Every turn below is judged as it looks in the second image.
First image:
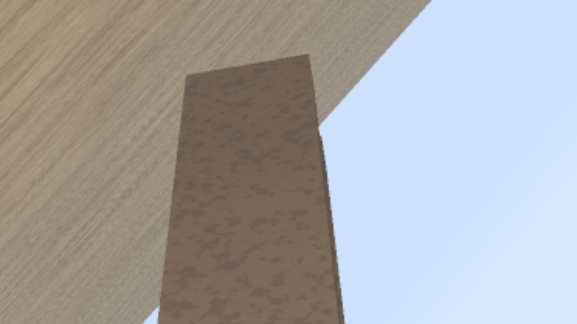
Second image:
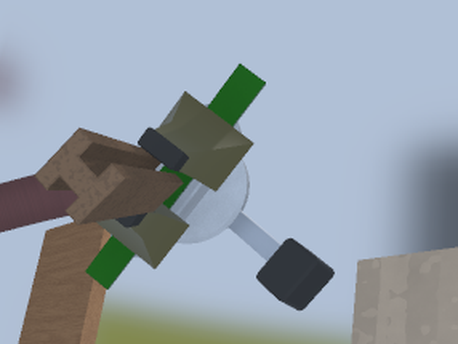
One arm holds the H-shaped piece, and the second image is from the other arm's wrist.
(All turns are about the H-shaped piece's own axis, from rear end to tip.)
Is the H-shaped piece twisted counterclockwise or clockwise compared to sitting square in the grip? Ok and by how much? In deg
Clockwise, 10°
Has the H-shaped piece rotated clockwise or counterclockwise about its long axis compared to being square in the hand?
Clockwise
